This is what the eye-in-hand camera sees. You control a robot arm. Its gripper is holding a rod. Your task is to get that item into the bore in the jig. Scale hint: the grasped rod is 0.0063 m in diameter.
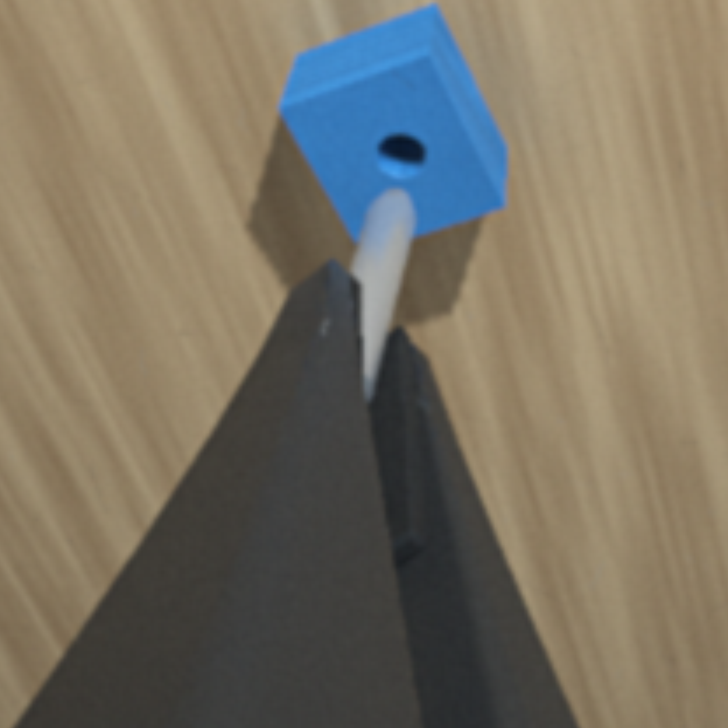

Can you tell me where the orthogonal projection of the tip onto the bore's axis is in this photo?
x=395, y=194

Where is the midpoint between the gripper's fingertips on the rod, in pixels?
x=359, y=319

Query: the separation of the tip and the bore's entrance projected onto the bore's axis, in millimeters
9.1 mm

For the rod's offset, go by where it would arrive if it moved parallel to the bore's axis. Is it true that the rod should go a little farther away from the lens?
No

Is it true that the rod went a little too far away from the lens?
Yes

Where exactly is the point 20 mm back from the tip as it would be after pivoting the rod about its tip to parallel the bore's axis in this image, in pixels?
x=379, y=301

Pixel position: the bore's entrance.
x=401, y=155

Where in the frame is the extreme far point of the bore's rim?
x=398, y=175

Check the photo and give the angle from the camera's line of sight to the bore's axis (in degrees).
34°

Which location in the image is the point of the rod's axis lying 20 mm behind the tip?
x=369, y=296

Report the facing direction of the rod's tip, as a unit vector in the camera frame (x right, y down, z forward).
[0.14, -0.45, 0.88]

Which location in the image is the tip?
x=396, y=200

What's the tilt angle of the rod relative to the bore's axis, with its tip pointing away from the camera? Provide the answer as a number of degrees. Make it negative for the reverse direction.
1

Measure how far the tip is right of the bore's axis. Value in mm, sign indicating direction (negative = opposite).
0.3

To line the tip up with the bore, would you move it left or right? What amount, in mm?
left, 0.3 mm

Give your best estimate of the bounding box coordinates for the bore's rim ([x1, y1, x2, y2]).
[377, 134, 425, 175]
